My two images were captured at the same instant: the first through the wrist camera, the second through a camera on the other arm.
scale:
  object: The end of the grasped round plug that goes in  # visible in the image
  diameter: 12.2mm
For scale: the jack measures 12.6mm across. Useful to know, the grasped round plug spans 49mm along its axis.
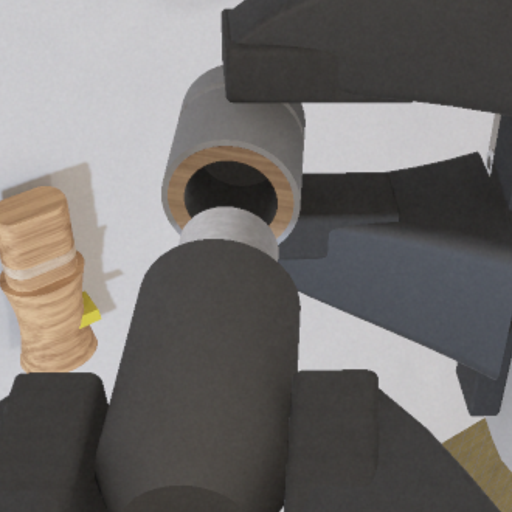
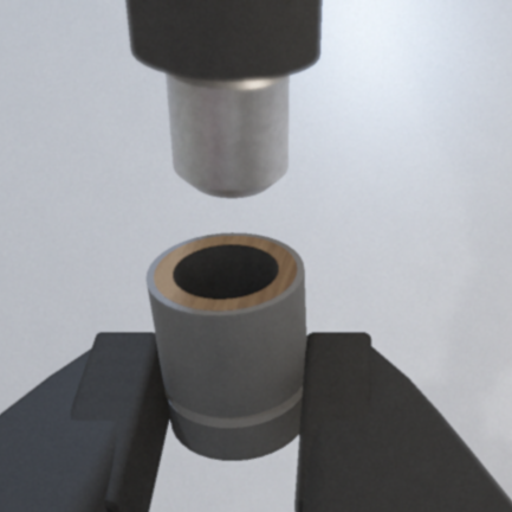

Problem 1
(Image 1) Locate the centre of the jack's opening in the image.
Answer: (231,201)
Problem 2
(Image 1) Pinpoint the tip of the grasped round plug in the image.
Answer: (230,242)
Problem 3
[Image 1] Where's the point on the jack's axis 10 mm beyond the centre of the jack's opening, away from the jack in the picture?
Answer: (224,243)
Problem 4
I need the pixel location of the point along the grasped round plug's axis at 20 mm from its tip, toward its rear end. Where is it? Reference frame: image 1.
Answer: (215,338)
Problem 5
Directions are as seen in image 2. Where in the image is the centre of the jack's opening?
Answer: (226,270)
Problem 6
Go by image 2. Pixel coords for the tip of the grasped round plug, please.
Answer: (231,180)
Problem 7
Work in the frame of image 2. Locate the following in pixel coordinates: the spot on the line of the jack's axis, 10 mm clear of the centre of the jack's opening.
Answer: (218,193)
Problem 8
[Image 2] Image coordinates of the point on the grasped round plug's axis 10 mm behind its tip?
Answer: (228,89)
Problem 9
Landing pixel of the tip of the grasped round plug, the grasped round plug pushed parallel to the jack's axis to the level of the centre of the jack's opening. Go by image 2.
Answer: (240,275)
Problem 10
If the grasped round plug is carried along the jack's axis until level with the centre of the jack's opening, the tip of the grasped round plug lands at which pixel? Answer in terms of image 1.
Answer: (237,190)
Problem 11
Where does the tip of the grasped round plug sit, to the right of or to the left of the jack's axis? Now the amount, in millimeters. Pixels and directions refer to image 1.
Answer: Right, 0.7 mm
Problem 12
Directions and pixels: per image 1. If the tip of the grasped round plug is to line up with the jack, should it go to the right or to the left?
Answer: Left
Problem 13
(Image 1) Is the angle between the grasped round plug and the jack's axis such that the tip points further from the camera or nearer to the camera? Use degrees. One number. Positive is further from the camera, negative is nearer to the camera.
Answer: +3
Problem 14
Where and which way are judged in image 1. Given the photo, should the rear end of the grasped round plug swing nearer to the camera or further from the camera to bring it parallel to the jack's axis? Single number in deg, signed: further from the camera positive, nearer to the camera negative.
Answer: +3
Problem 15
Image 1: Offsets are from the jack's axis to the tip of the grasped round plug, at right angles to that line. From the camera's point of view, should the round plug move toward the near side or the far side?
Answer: Toward the far side.
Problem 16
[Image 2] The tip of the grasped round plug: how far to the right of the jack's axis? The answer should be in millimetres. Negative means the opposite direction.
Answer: +1.6
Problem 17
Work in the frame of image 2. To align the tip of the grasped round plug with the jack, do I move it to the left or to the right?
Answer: Left
